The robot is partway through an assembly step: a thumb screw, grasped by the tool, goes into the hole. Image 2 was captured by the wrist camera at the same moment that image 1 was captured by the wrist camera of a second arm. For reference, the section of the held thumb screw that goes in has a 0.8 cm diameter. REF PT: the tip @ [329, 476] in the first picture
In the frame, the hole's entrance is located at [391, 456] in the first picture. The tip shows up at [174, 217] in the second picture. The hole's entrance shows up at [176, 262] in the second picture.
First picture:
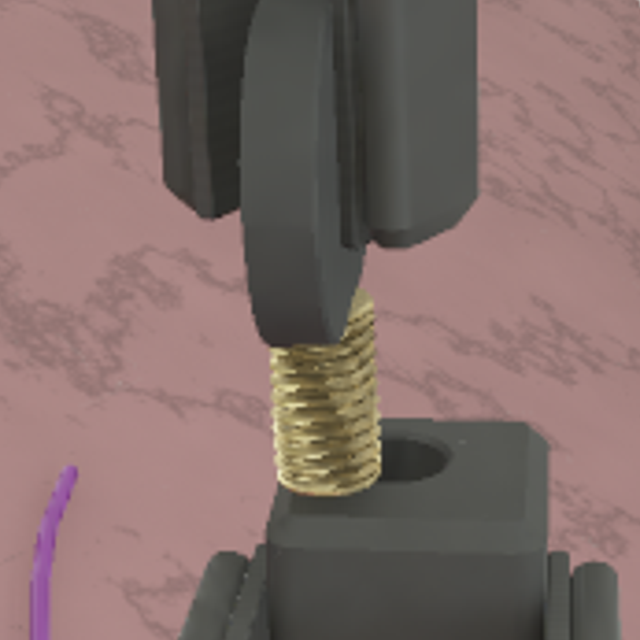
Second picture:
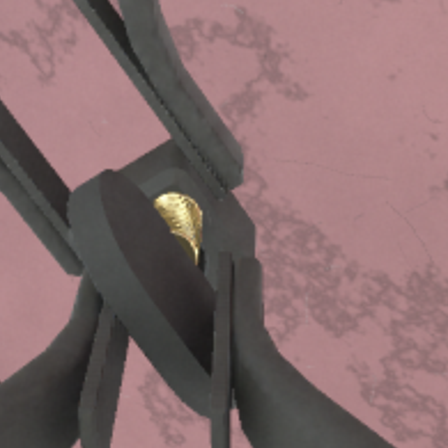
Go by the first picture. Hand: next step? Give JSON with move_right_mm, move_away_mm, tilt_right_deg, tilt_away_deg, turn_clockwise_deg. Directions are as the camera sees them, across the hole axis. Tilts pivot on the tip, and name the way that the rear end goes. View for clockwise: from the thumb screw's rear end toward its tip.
{"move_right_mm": 4.7, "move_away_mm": 5.9, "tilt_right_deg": 2, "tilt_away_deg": -1, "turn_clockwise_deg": 0}
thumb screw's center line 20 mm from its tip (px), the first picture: [316, 220]
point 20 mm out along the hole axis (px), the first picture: [389, 211]
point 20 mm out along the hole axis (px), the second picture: [163, 326]
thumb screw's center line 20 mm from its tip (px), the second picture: [165, 277]
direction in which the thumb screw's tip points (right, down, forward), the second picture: [0.01, -0.37, 0.93]
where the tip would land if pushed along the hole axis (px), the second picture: [175, 214]
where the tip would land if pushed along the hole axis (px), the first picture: [329, 491]
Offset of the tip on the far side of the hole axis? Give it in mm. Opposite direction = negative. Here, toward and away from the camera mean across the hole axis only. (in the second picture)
-7
